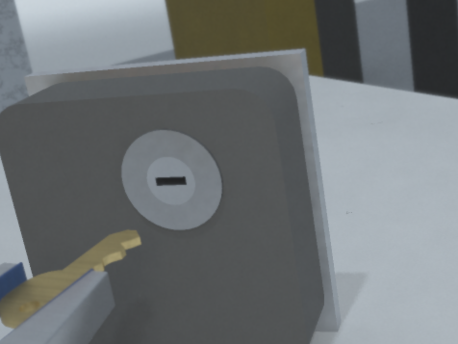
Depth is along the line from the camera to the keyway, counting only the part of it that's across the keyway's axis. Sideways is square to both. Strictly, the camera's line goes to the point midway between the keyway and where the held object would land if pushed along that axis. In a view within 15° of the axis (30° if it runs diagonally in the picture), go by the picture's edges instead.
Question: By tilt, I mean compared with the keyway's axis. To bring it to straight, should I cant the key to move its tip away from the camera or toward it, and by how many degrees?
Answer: Tip away from the camera, 7°

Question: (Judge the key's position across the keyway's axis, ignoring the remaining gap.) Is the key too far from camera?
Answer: No

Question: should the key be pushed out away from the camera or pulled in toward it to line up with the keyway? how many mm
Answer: pushed out away from the camera, 3.2 mm

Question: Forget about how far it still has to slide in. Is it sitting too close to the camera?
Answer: Yes
